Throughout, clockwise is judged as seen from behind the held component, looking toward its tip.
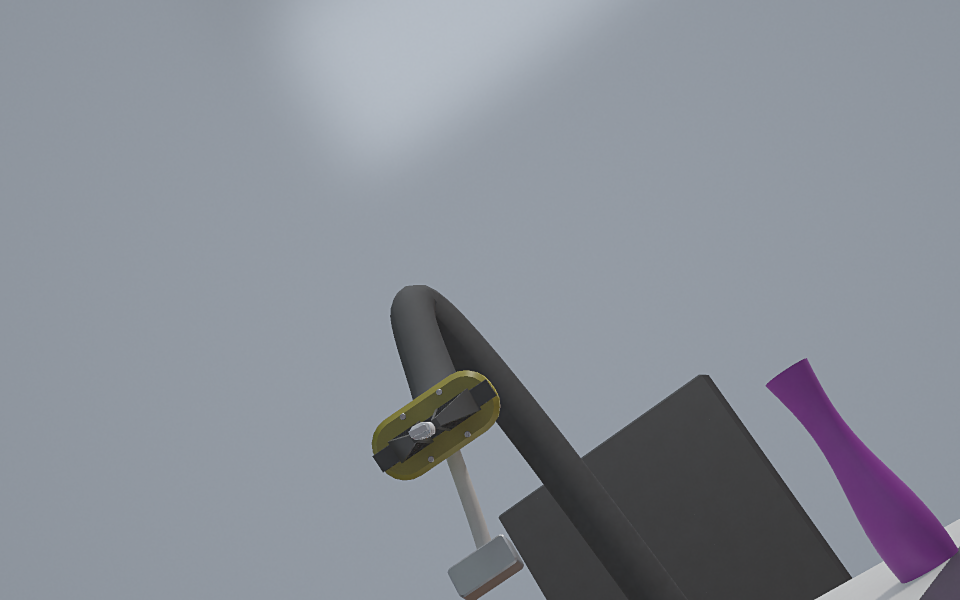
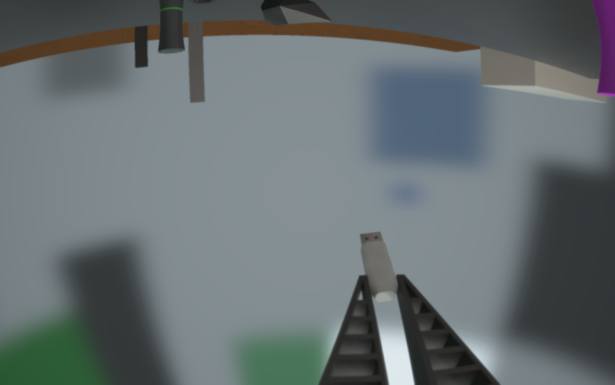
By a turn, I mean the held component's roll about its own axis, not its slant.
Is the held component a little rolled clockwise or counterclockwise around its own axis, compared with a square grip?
counterclockwise
